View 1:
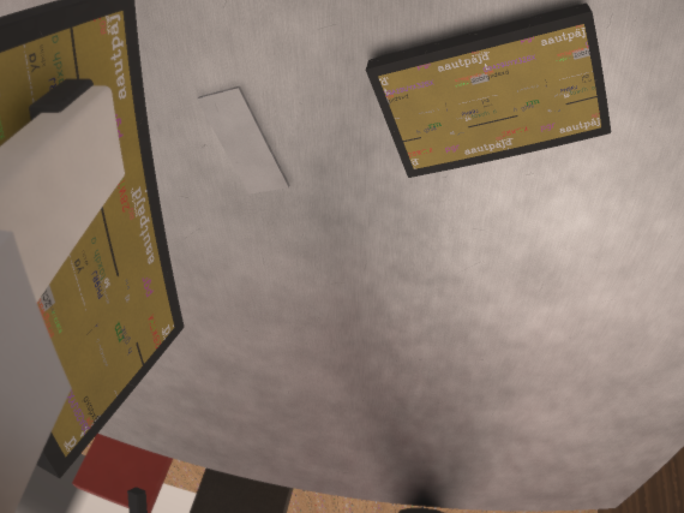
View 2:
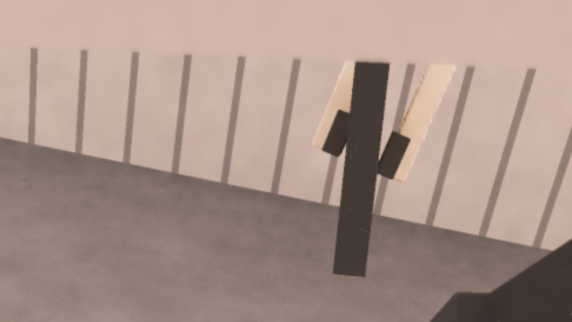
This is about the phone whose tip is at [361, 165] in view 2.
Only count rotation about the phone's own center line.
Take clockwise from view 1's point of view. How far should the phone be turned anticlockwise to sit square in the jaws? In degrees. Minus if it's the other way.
17.4
